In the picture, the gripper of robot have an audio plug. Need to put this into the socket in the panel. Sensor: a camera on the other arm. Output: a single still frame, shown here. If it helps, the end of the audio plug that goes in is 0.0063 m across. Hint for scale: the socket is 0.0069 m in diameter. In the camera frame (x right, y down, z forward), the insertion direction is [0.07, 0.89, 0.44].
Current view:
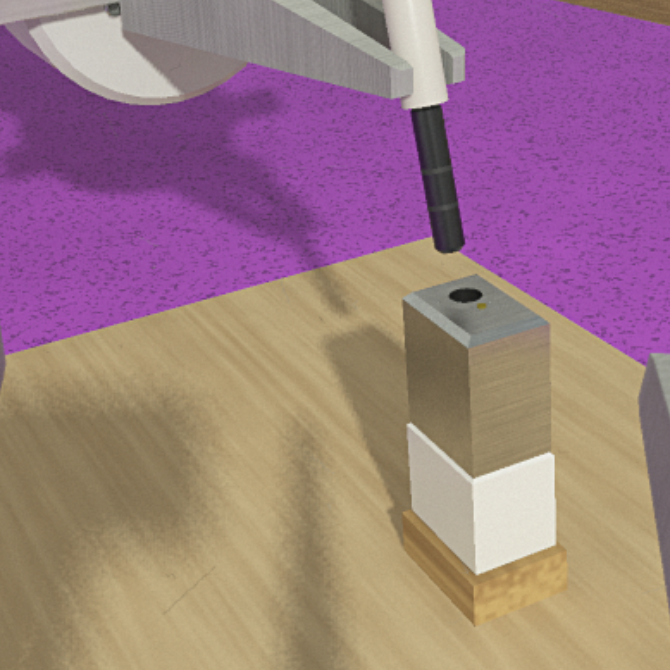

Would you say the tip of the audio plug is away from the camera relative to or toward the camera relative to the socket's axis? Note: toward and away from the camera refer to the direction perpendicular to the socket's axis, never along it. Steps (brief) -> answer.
Tip at [450, 250], socket at [465, 295]
Gap along the axis ≈ 8.0 mm
Pushed straight in, it lands at [452, 286]
Its miss has a component of 9.5 px away from the camera
Scale that way ≈ 2.11 px/mm
Offset = 9.5 / 2.11 = 4.5 mm
Answer: Away
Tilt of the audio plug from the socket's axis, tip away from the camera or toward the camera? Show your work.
If it were straight, the audio plug would be seen about 66° from end-on
It's seen about 78° from end-on
Its back end leans 78 - 66 = 12° away from the camera, so its tip points toward the camera
Answer: Toward
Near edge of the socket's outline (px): [466, 303]
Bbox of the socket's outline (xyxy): [448, 288, 482, 303]
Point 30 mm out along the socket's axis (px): [460, 154]
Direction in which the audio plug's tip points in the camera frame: [0.18, 0.95, 0.25]
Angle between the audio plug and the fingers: 73 deg
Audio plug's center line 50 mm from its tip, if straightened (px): [440, 4]
